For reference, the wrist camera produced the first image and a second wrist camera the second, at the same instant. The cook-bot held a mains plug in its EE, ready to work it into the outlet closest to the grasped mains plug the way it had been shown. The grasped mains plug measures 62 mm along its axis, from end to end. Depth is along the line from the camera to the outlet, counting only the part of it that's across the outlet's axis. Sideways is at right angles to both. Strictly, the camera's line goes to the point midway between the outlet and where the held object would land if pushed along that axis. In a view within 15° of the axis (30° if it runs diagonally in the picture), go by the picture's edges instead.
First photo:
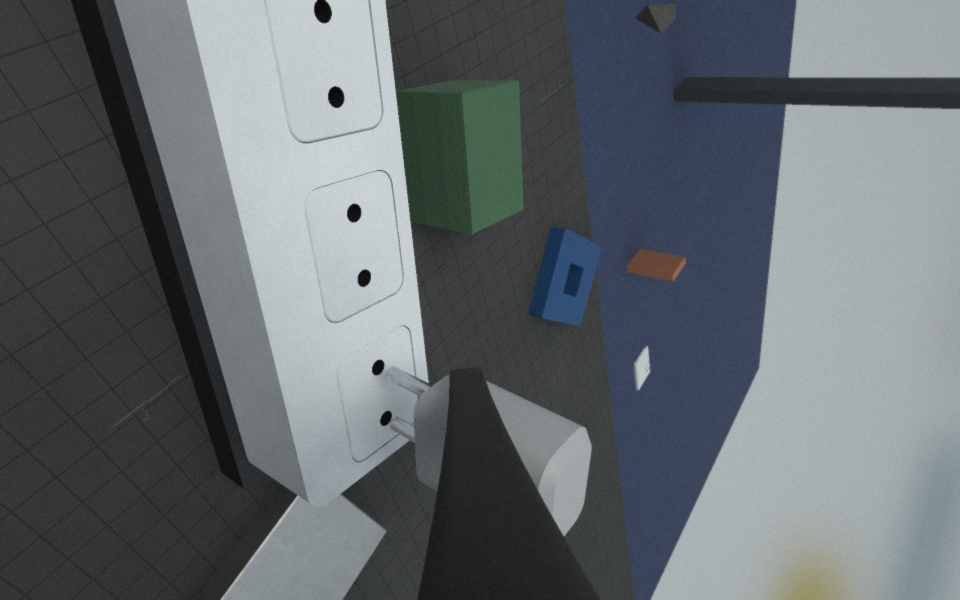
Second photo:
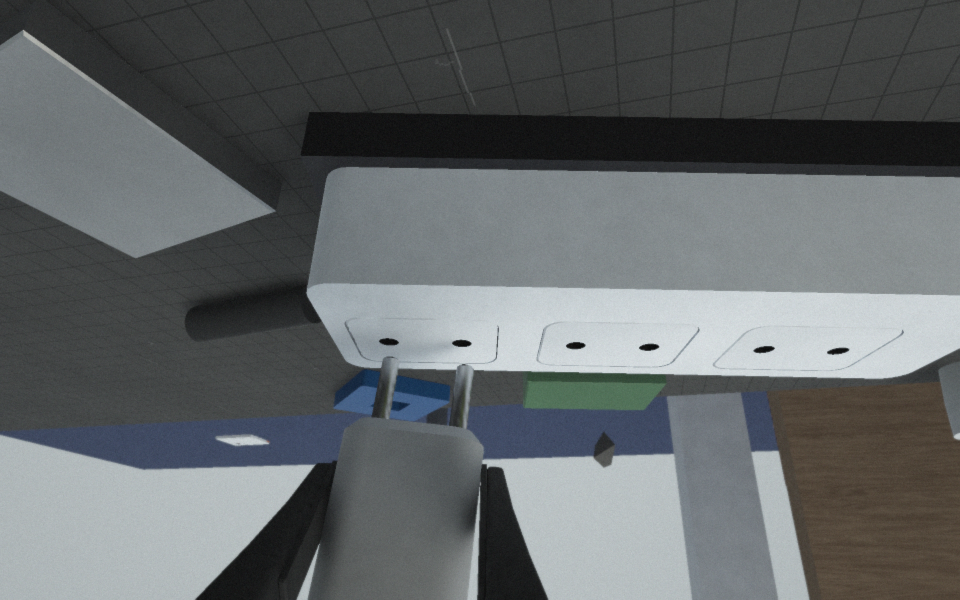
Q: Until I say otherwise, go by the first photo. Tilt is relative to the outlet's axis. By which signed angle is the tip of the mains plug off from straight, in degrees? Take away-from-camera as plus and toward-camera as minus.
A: -3.8°
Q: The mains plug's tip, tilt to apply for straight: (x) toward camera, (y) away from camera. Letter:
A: y
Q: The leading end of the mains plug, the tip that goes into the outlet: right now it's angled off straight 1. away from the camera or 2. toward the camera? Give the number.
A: 2
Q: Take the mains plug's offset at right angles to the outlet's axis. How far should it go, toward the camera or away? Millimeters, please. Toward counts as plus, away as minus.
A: -2 mm
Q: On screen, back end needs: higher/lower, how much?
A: Higher, 3.5°
